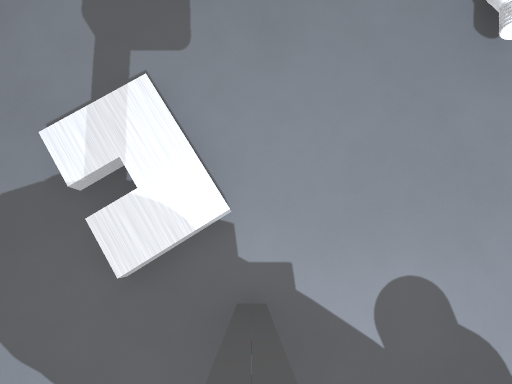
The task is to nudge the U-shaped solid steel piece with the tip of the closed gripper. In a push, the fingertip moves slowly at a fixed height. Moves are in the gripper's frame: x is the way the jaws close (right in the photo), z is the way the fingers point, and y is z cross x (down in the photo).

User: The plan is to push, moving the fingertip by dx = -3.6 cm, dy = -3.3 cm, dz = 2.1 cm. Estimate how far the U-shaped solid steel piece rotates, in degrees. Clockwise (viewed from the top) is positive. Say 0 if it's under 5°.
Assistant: 0

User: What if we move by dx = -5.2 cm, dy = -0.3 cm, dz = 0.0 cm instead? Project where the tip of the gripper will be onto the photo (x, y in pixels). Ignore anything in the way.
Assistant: (128, 306)
